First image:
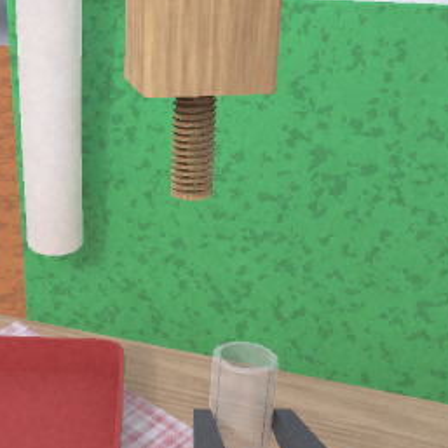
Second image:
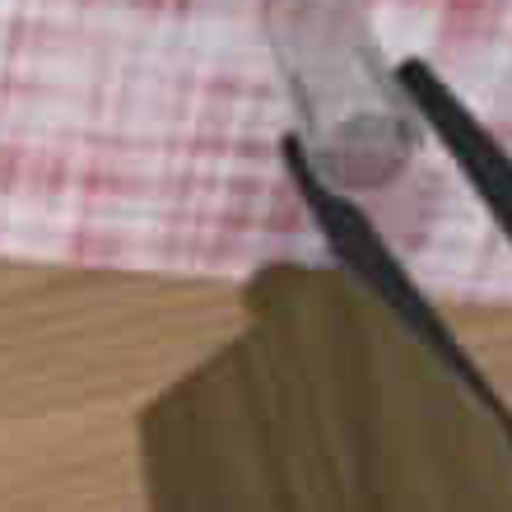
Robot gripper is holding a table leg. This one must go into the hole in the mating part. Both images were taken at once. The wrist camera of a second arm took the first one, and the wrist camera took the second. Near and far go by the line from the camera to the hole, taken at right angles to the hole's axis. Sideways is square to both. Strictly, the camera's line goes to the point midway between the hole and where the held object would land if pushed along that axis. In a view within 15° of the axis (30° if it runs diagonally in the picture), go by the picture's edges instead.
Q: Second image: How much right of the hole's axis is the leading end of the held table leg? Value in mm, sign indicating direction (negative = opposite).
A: -12.4
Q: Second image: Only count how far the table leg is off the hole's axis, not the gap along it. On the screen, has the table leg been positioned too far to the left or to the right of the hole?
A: It has been positioned too far to the left.
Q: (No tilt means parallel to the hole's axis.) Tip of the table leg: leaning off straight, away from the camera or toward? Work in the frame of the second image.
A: Toward
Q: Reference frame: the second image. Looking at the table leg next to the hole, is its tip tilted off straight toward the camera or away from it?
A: Its tip is tilted off toward the camera.
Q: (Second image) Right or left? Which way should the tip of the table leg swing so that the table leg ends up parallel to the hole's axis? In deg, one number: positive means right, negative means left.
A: -1
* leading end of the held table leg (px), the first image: [191, 194]
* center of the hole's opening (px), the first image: [245, 355]
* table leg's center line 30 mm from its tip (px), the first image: [197, 26]
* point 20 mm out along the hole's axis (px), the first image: [254, 256]
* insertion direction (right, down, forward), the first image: [-0.01, 0.95, 0.32]
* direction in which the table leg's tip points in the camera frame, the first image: [0.01, 0.94, 0.35]
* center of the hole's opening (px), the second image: [367, 151]
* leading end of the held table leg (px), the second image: [283, 294]
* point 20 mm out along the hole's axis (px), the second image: [407, 240]
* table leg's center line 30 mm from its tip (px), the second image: [339, 499]
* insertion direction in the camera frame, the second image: [0.00, -0.38, 0.92]
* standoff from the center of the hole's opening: 29.3 mm
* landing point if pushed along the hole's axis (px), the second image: [242, 156]
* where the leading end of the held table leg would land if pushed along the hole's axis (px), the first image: [183, 336]
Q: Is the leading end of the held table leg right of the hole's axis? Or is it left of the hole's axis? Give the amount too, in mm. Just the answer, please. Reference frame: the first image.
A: left, 12.1 mm
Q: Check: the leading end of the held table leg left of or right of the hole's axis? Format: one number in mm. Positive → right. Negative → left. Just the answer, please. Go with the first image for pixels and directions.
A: -12.1
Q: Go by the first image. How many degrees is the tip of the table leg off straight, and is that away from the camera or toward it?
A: 2°, away from the camera
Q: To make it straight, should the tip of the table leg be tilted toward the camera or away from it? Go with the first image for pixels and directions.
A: The tip should be tilted 2° toward the camera.
